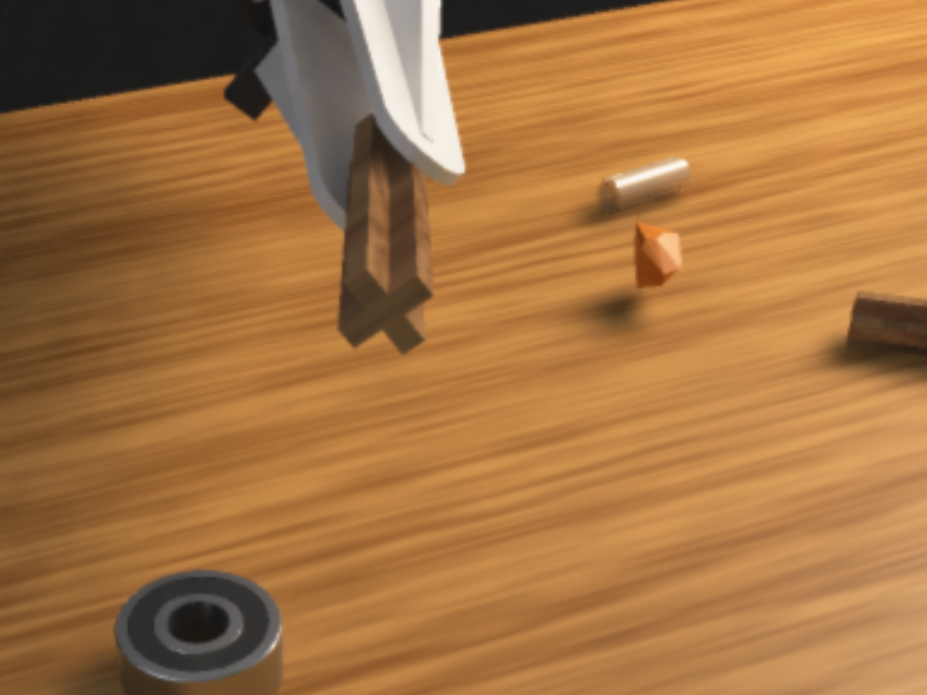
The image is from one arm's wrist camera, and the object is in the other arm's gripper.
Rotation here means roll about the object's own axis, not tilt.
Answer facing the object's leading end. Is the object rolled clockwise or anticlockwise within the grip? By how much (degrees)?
12 degrees clockwise

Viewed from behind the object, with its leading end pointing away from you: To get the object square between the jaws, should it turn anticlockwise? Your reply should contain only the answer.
no

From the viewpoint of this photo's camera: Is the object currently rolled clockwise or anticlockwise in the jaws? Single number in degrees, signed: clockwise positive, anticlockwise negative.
12
